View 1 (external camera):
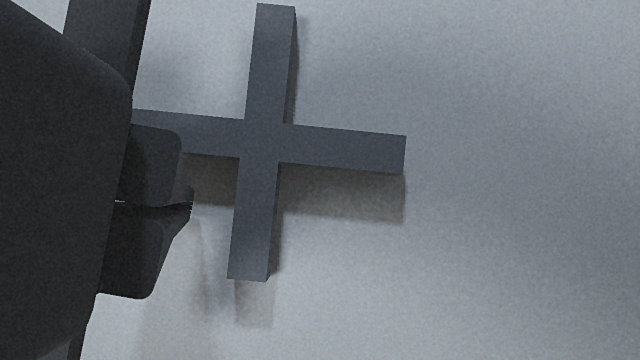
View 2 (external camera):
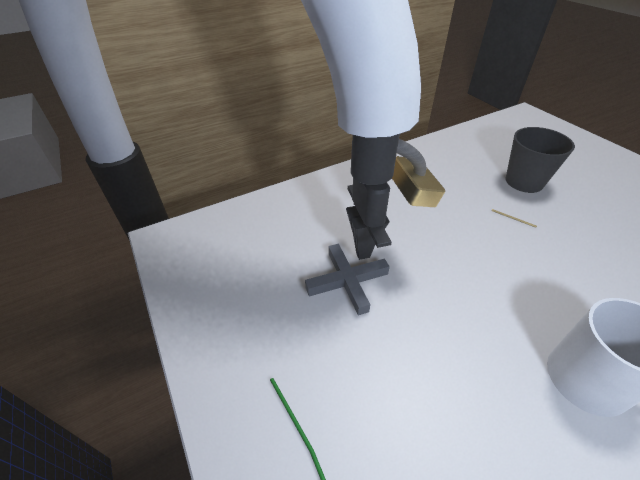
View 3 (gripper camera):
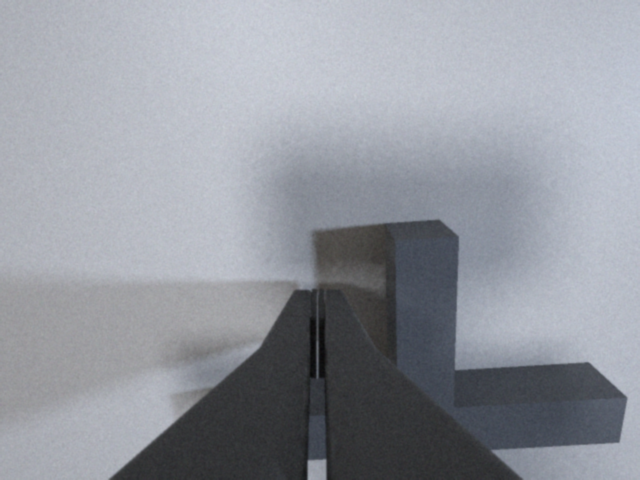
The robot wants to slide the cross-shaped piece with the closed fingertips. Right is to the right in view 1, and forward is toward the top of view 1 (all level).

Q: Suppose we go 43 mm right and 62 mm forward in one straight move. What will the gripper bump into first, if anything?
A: The cross-shaped piece
